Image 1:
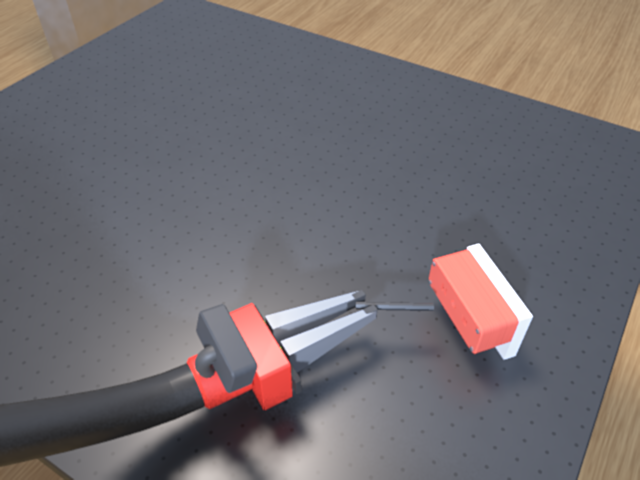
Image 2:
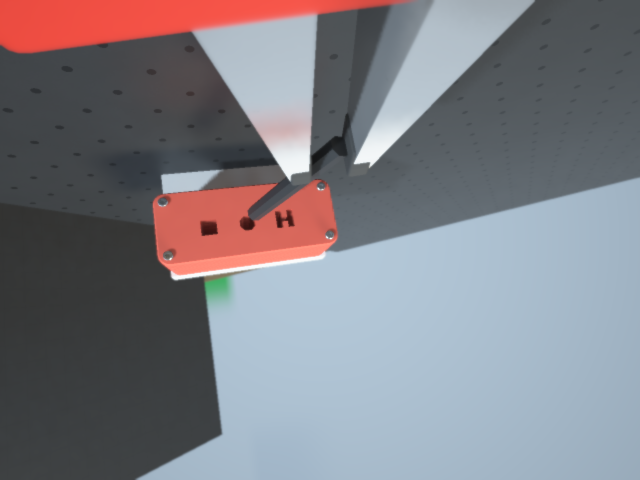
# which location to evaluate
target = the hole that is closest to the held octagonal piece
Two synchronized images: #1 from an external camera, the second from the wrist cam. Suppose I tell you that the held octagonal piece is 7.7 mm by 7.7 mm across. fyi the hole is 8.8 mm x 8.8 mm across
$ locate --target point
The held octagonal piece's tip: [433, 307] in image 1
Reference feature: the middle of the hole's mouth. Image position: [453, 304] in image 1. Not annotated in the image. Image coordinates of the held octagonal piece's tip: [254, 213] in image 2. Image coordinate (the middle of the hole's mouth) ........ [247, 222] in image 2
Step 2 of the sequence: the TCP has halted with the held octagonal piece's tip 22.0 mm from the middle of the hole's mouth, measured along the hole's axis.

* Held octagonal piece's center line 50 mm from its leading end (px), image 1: [384, 306]
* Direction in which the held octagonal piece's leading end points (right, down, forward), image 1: [1.00, 0.02, -0.02]
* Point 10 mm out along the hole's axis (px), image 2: [247, 218]
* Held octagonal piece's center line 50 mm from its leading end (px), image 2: [301, 176]
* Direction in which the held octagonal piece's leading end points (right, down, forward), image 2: [-0.53, 0.25, 0.81]
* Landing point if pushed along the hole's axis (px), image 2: [253, 224]
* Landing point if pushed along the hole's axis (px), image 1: [452, 301]
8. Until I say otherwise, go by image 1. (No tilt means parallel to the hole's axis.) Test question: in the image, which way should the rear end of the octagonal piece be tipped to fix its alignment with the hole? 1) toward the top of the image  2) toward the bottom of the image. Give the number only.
2
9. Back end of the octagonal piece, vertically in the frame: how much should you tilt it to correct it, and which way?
17.6°, down
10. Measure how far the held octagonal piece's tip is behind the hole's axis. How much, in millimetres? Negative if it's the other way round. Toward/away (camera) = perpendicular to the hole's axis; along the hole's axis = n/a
0.8
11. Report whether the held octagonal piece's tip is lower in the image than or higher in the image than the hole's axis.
Higher
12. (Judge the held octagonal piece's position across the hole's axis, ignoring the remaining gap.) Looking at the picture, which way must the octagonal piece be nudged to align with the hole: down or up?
Down
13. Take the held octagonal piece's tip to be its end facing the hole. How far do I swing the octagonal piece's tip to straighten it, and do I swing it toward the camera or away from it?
11.8°, away from the camera
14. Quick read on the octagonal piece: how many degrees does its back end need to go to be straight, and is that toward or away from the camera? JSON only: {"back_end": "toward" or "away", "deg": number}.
{"back_end": "toward", "deg": 11.8}
